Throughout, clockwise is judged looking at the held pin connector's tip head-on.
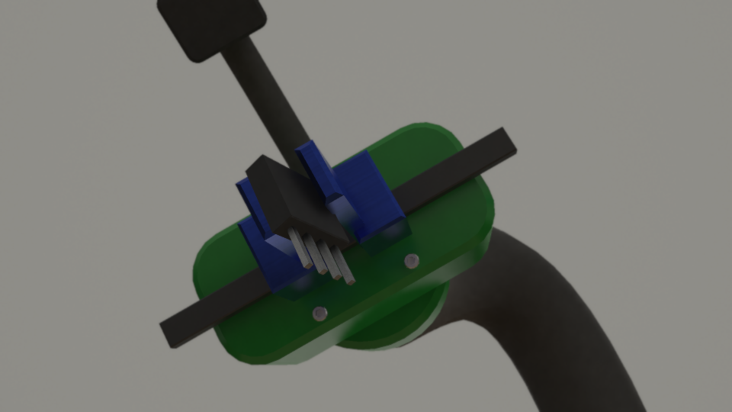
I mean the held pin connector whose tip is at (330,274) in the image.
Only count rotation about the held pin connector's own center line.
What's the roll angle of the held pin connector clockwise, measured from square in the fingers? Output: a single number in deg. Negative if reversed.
-20
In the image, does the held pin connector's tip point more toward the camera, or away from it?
Toward
